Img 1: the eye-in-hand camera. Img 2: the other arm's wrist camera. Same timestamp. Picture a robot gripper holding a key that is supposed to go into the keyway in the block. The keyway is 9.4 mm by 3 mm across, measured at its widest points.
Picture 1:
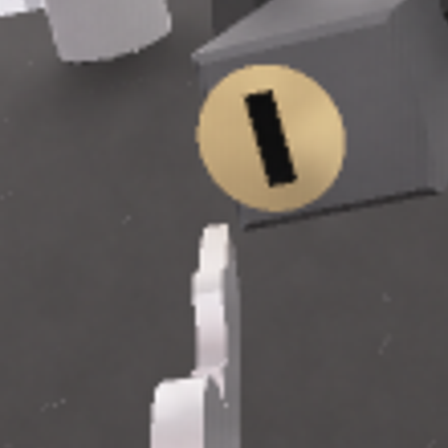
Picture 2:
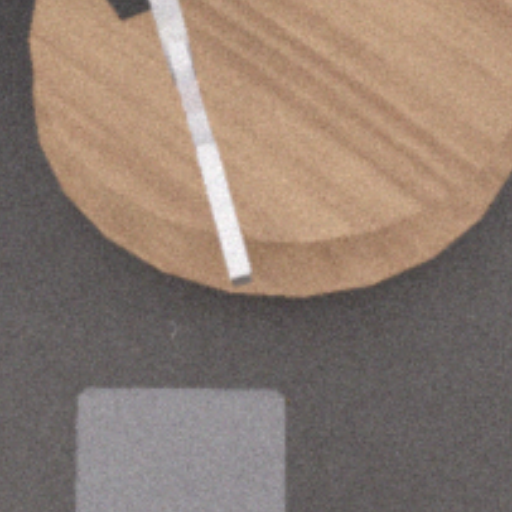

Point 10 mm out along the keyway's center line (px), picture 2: (224, 311)
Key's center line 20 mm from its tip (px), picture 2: (203, 143)
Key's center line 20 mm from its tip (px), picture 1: (216, 357)
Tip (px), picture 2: (242, 280)
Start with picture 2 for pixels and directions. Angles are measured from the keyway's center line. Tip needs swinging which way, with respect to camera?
Away from the camera.
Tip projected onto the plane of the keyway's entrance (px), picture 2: (241, 407)
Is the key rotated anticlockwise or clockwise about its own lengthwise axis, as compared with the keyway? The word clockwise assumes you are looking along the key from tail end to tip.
Clockwise
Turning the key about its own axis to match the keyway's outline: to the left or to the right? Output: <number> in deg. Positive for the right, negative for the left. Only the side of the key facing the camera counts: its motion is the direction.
7
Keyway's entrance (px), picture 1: (270, 138)
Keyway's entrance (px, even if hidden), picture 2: (223, 401)
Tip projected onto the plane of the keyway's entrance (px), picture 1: (262, 191)
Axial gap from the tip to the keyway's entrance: 15 mm
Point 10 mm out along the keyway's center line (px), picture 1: (241, 166)
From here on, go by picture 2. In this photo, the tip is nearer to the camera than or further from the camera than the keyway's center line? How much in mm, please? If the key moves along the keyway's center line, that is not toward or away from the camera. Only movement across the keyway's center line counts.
Further, 5 mm
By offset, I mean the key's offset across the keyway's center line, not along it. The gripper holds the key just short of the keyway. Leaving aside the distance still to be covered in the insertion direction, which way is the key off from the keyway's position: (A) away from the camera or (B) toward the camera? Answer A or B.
A
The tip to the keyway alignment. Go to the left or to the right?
Left
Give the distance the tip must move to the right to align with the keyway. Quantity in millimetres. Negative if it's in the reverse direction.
-2
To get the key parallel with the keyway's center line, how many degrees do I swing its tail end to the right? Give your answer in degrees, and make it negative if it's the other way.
13
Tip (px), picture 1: (218, 238)
